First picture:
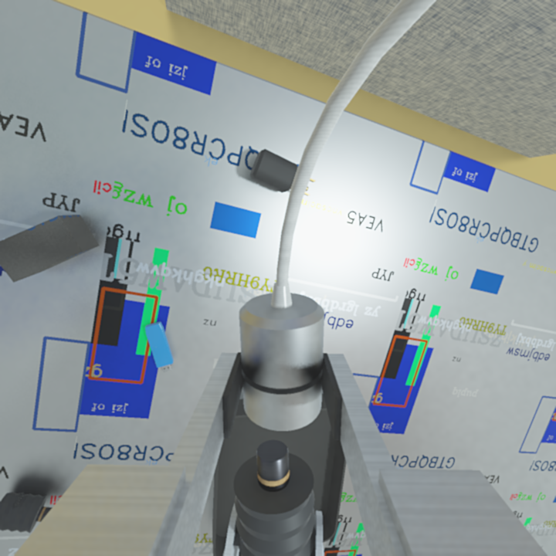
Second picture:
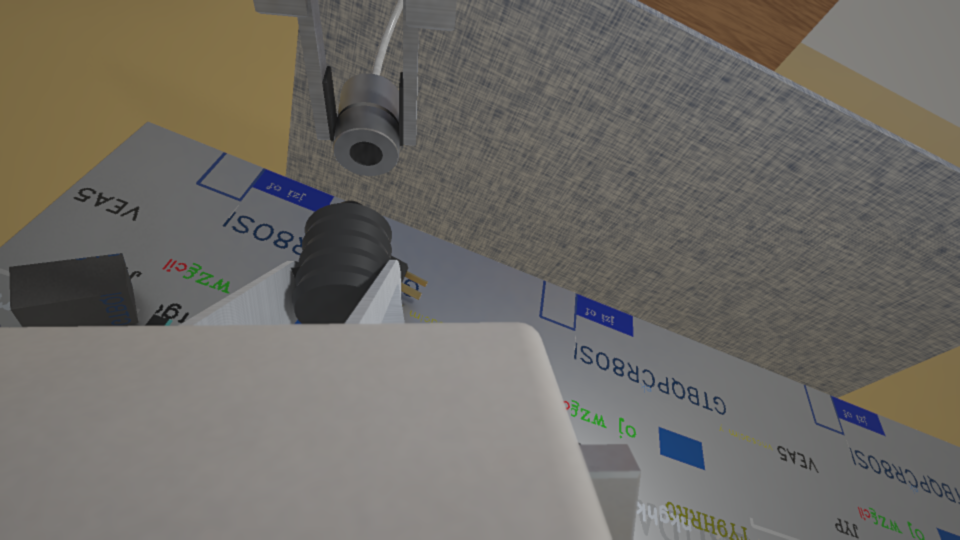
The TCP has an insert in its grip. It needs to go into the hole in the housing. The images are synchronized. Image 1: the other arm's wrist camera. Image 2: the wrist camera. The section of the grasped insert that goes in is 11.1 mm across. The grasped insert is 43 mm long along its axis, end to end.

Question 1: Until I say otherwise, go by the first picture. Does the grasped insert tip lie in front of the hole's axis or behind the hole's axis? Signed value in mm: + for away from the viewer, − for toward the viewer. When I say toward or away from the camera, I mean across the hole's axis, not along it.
4.8
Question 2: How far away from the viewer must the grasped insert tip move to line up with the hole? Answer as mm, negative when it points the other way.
-4.8
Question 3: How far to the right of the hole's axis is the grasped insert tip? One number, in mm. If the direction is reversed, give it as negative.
-3.6
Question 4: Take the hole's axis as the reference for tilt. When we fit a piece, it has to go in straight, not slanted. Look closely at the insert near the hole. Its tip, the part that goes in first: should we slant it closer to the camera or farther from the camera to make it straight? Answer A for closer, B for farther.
A
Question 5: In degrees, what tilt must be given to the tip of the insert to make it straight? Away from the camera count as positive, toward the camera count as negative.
-9°
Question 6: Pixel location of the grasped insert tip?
[272, 450]
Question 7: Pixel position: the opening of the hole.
[282, 402]
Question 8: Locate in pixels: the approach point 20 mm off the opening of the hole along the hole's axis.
[282, 453]
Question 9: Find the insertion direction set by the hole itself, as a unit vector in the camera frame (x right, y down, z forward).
[-0.01, -0.96, -0.29]
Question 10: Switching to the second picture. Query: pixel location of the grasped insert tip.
[351, 212]
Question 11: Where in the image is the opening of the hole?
[366, 154]
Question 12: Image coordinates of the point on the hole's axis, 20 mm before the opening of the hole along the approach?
[362, 195]
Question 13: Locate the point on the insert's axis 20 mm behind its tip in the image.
[347, 254]
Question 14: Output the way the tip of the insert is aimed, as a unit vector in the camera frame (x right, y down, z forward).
[-0.11, -0.75, 0.66]
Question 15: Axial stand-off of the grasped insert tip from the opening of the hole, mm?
23.7 mm
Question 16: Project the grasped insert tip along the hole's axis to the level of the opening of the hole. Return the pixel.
[356, 162]
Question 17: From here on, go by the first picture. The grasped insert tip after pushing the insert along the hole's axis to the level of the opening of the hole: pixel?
[270, 392]
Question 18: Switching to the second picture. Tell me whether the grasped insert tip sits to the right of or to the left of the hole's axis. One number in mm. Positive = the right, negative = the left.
-3.0
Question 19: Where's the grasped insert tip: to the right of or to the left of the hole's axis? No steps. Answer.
left
